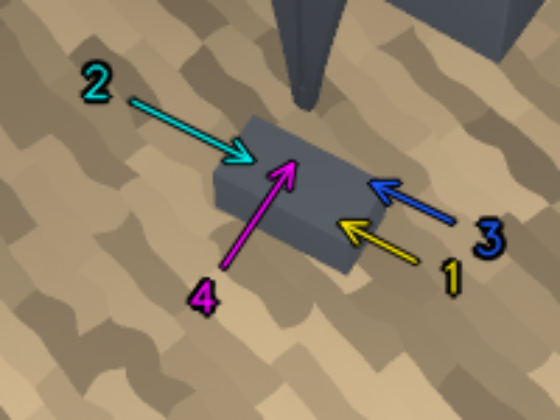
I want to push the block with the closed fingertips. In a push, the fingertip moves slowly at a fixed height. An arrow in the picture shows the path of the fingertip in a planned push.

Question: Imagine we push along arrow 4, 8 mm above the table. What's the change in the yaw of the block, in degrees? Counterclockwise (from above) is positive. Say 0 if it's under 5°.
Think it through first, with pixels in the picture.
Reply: The push goes from [223, 266] to [292, 164].
In the picture, it goes mostly up.
The center of mass is at [300, 194]. Projected to the push's height, it's at [300, 200].
The push's line passes left of the center of mass.
Pushing up, left of the center of mass, turns it clockwise.
Answer: -42
